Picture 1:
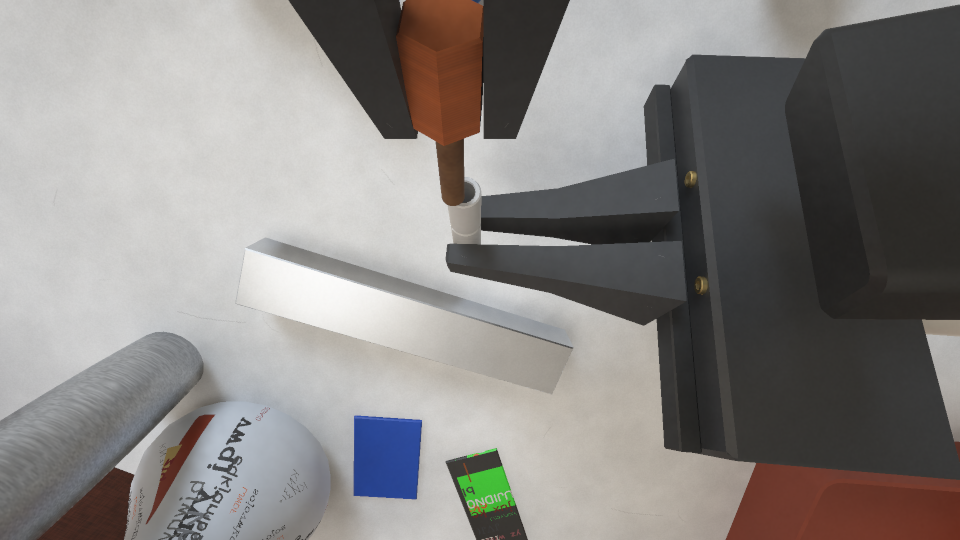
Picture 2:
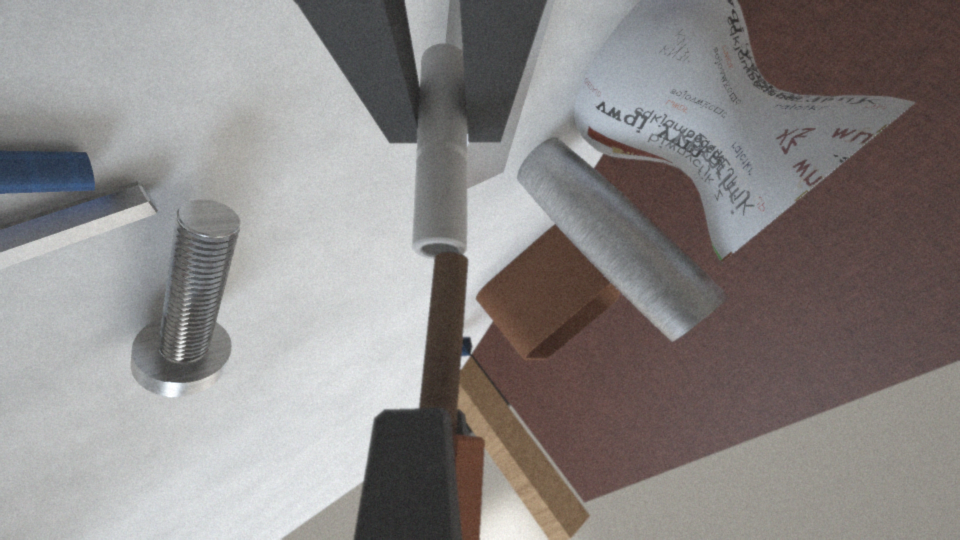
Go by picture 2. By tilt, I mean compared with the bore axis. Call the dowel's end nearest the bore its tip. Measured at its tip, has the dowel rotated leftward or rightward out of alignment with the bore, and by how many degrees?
Rightward, 4°
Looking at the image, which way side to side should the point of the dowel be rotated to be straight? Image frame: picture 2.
Left
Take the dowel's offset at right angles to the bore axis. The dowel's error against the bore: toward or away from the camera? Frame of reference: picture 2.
Away
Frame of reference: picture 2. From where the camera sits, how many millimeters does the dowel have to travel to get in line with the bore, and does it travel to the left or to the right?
2.2 mm, to the left
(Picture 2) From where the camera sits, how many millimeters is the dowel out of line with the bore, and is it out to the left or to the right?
2.2 mm, to the right
